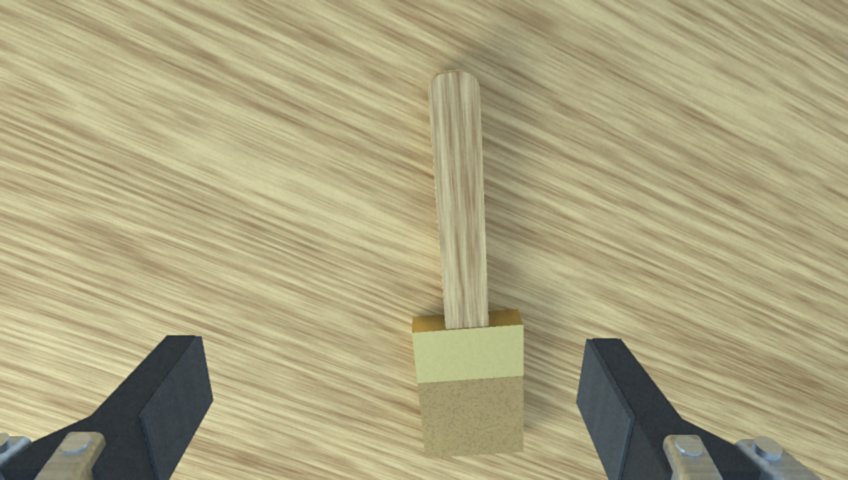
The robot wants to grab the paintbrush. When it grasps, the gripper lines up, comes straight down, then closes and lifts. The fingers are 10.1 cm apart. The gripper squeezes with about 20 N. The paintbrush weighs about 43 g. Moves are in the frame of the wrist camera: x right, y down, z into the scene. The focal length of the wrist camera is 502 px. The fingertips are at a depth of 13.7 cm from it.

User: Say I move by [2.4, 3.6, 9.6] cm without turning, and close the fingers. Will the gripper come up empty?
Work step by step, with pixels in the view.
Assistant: Open fingertips: [348, 393] and [566, 394]
Their height above the table: 0.6 cm
Way in: clear.
The fingers overlap it by 0.6 cm from their tips.
Width at the pads: 4.7 cm
Once gripped, the pads press on it head-on.
Weight: about 43 g
Center of mass: [466, 323], 3.8 cm horizontally from the middle of where it's gripped
The pads can hold that.
Answer: No

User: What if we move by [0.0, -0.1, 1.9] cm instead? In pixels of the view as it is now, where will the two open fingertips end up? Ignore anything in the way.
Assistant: [235, 350] and [560, 352]

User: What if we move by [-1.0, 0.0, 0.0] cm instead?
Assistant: [172, 368] and [544, 371]

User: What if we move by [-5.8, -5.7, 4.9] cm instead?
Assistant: [108, 178] and [382, 181]
